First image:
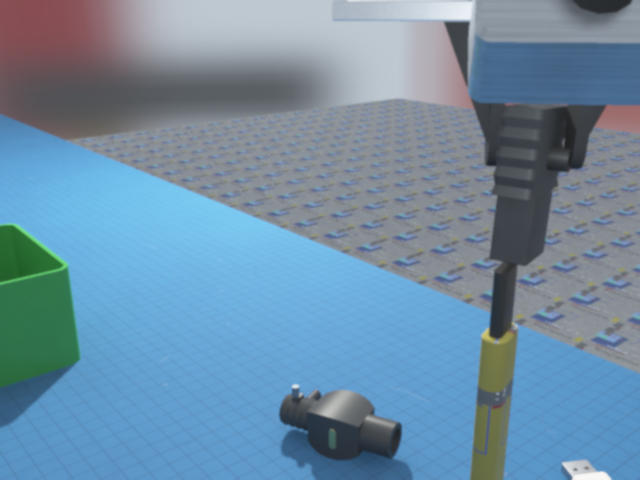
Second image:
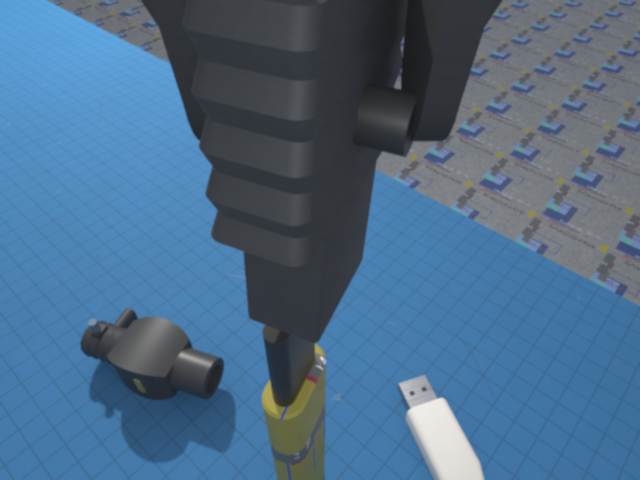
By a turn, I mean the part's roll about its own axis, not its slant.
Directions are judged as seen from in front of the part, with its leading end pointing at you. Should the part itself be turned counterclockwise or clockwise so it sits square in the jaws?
Clockwise
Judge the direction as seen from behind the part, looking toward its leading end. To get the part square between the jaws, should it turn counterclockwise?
Yes
